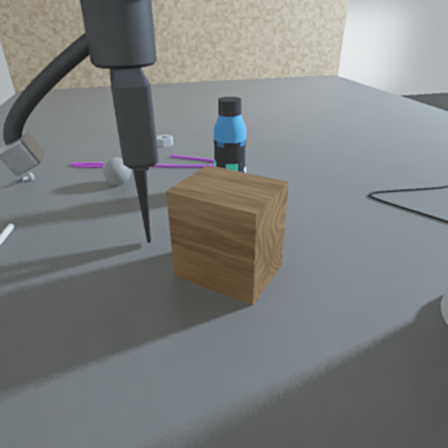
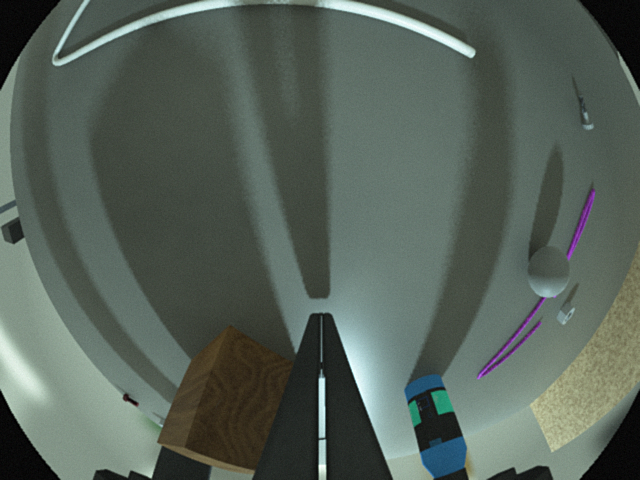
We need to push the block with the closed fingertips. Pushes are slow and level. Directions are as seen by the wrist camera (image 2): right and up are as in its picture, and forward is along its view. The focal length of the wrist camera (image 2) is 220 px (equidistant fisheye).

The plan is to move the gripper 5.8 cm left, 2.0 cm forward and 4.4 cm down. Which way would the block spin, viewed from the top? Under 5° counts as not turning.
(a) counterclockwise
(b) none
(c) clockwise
a

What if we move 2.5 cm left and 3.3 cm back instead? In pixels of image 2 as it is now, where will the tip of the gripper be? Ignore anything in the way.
(262, 337)
